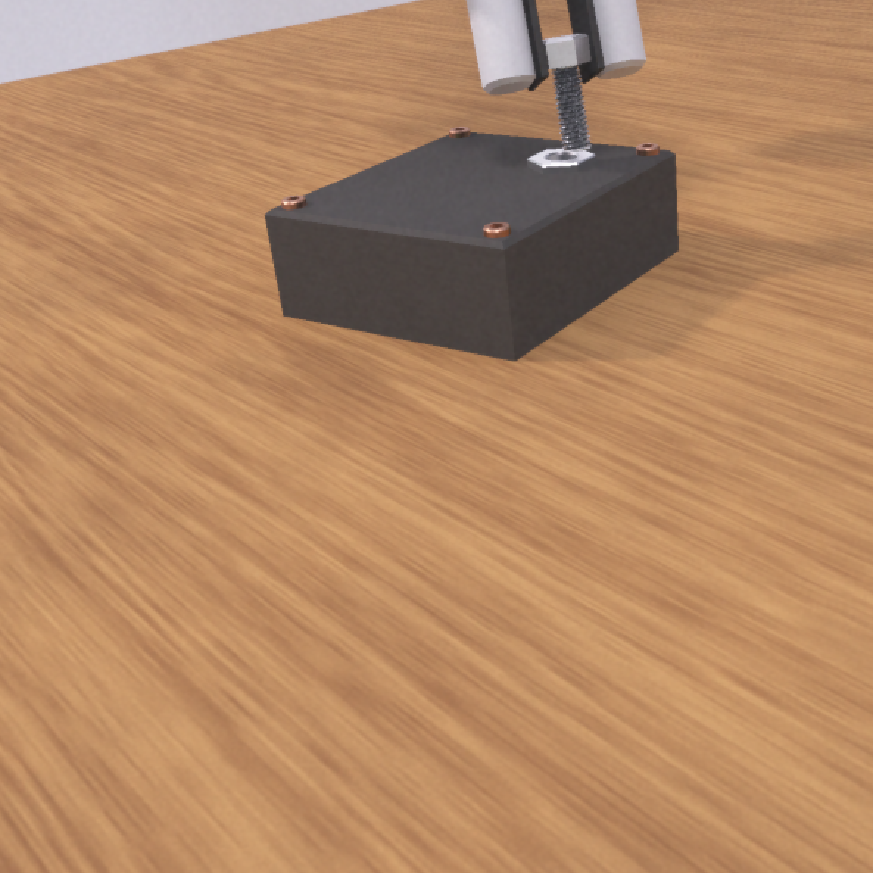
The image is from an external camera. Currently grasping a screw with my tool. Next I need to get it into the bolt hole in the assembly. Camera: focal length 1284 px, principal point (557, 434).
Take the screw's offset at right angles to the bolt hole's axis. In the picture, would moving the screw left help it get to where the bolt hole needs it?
Yes
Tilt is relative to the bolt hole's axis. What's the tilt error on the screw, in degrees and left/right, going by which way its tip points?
5° right
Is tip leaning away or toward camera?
toward
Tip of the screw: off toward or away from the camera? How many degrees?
Toward, 8°
